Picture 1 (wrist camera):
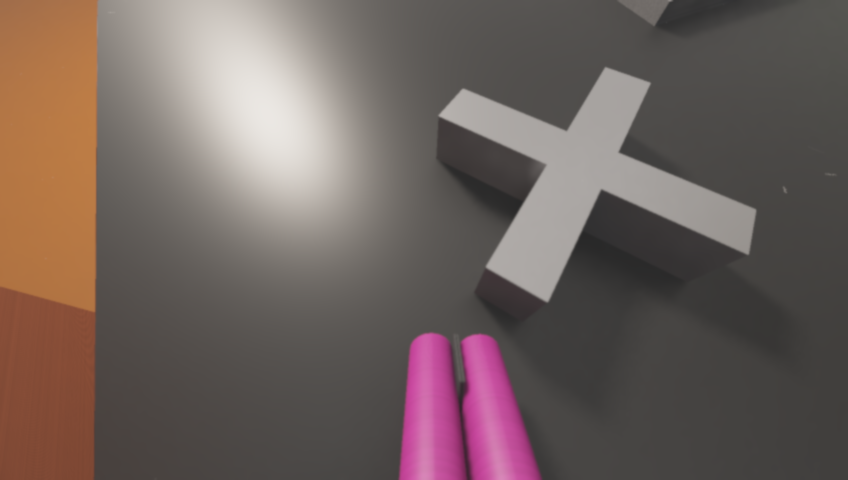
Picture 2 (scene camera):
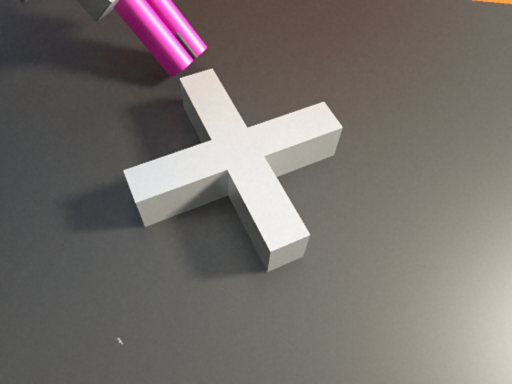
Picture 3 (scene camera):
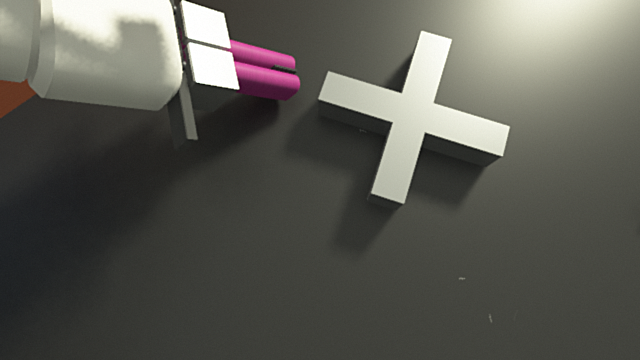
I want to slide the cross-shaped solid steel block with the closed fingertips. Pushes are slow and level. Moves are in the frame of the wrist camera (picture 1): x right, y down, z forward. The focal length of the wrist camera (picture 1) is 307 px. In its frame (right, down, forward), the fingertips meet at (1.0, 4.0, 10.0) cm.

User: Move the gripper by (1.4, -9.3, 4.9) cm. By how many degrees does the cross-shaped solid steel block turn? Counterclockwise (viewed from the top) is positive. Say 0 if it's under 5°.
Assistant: -49

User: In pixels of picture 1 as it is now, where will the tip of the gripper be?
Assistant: (472, 130)

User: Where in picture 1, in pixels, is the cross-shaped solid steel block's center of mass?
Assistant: (568, 179)
